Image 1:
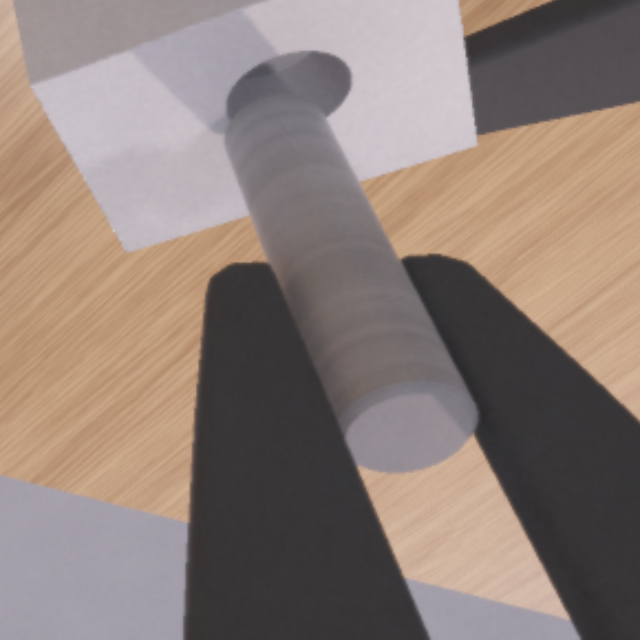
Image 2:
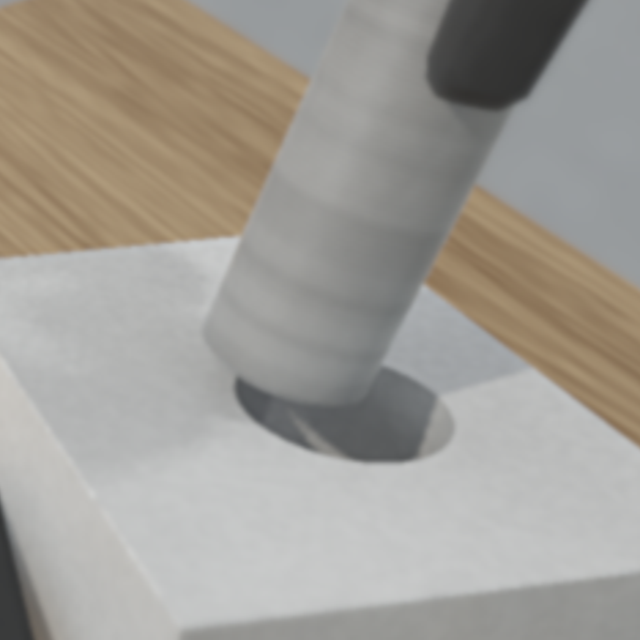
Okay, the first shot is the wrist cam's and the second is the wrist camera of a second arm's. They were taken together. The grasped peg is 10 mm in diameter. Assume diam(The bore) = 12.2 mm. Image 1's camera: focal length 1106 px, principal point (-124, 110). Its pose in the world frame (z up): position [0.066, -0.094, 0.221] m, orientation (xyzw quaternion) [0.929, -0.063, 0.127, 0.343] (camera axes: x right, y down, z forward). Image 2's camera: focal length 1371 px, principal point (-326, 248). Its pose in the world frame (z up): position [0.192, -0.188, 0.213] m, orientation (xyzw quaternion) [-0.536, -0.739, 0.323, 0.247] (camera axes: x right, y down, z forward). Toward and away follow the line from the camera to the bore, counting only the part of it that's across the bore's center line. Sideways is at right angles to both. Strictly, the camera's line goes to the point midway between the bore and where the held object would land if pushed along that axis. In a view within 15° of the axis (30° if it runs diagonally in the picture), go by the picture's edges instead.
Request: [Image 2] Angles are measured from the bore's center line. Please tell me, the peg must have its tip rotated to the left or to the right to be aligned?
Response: To the right.
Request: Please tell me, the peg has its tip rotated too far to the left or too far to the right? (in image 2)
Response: Too far to the left.
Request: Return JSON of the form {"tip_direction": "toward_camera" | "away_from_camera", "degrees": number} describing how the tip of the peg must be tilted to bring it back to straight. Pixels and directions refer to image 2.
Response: {"tip_direction": "away_from_camera", "degrees": 7}
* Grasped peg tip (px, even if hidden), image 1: (273, 131)
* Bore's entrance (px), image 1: (288, 94)
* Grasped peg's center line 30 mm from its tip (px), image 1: (373, 357)
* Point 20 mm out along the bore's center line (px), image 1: (358, 263)
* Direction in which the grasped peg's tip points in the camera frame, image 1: [0.04, -0.57, 0.82]
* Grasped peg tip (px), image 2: (278, 365)
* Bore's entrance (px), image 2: (341, 403)
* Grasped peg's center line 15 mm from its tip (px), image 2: (385, 143)
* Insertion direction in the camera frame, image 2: [0.03, 0.89, 0.46]
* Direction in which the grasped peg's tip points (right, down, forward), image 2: [-0.21, 0.87, 0.44]
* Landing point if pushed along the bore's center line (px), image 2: (274, 386)
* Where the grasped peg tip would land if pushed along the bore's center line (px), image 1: (269, 120)
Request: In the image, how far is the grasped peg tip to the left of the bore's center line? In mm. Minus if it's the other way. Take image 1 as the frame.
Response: 2.6
